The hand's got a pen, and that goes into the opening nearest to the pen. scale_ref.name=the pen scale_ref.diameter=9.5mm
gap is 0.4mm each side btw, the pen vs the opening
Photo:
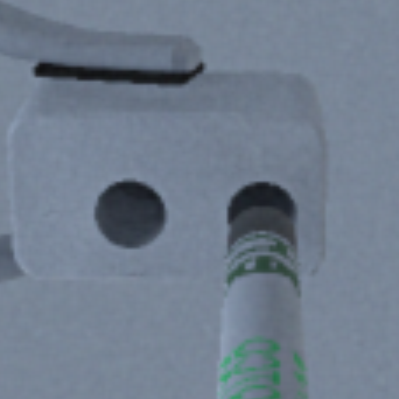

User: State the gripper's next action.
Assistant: It's lined up and straight, so slide it straight in.
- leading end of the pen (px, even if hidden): (262, 236)
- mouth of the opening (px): (262, 215)
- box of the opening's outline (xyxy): [227, 182, 297, 249]
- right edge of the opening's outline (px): (297, 216)
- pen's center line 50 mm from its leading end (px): (262, 377)
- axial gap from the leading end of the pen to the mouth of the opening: 1.1 cm
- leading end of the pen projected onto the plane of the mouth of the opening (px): (262, 214)
